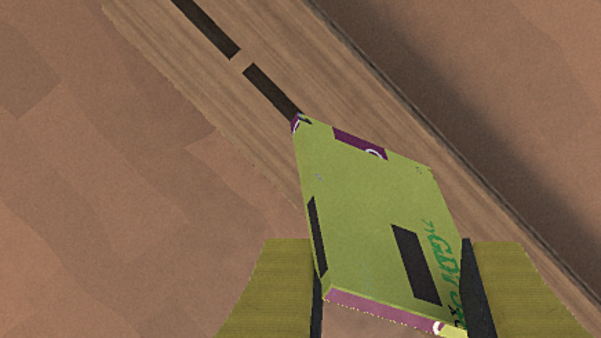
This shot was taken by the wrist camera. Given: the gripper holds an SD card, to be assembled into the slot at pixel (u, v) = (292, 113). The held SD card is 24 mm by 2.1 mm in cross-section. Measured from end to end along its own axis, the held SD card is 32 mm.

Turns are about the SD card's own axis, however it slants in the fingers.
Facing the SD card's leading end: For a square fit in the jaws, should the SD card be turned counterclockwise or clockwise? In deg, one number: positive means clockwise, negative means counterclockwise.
30.6
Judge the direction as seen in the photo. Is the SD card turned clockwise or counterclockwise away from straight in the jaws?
Clockwise
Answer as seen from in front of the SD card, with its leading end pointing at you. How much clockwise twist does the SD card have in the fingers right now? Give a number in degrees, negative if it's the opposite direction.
-30.6
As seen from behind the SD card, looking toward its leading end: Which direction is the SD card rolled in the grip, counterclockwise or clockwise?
Clockwise
